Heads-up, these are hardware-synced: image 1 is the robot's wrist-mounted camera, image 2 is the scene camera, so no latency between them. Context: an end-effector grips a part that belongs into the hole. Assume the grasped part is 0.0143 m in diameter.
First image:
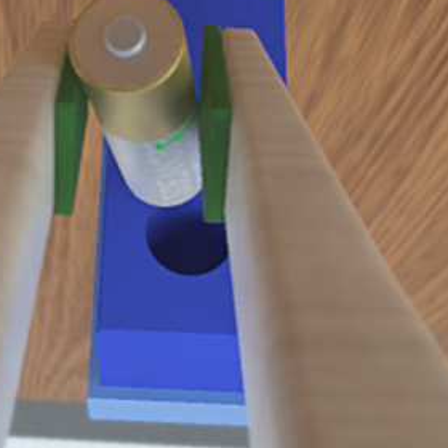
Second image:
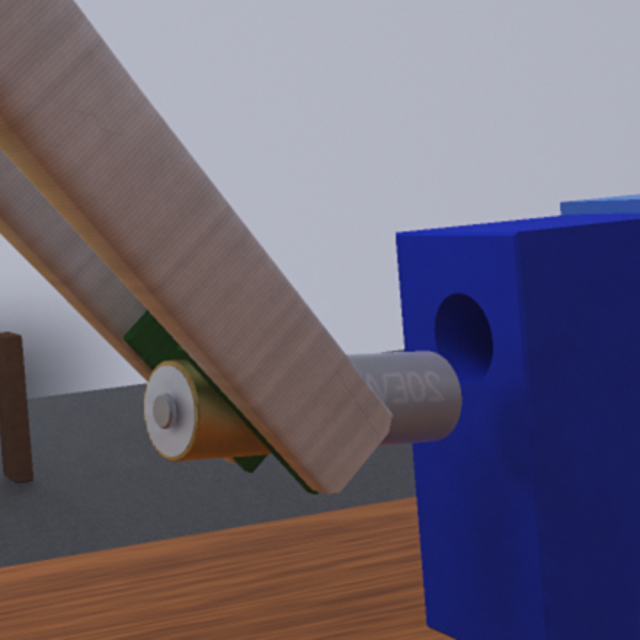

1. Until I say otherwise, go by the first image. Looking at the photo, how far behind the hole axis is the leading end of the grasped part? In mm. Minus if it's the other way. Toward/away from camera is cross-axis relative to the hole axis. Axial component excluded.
+7.2
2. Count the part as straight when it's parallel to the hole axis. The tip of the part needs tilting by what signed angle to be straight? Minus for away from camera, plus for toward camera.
+7°
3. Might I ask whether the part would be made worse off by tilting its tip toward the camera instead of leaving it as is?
No
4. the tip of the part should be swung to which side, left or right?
left
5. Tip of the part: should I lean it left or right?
Left.
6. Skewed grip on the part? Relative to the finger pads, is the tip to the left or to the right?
right
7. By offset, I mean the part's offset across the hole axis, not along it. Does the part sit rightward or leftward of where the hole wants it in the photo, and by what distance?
Leftward, 5.4 mm
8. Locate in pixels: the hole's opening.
(190, 232)
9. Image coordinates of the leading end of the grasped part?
(166, 164)
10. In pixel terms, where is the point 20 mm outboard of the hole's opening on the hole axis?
(197, 188)
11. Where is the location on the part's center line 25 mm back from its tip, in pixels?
(149, 111)
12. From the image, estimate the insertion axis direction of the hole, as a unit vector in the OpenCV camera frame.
[-0.01, 0.47, 0.88]
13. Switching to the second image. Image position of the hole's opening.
(462, 338)
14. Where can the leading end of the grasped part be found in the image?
(430, 395)
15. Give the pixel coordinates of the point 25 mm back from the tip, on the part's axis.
(307, 402)
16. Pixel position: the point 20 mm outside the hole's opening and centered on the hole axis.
(360, 352)
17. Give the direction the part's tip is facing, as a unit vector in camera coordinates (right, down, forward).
[0.88, 0.03, 0.48]
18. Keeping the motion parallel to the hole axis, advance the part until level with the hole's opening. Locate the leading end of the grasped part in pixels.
(484, 387)
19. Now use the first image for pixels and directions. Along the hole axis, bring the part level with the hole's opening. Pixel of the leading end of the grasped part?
(163, 189)
